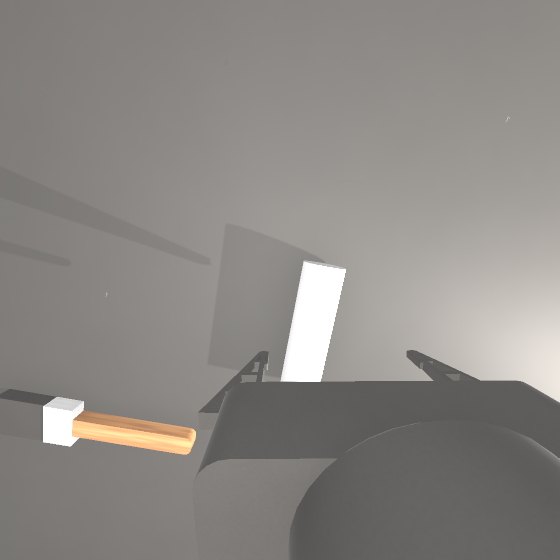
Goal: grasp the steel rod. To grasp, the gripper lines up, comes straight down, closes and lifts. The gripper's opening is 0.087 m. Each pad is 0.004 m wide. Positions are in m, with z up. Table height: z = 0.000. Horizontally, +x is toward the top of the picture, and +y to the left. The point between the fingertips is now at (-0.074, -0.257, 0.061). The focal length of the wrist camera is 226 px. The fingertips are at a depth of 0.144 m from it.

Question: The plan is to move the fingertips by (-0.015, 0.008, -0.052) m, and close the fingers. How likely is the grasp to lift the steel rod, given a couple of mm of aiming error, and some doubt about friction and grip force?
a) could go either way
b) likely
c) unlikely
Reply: b

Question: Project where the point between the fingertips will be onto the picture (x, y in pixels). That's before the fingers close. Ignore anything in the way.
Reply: (312, 340)

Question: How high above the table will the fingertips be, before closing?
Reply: 0.009 m
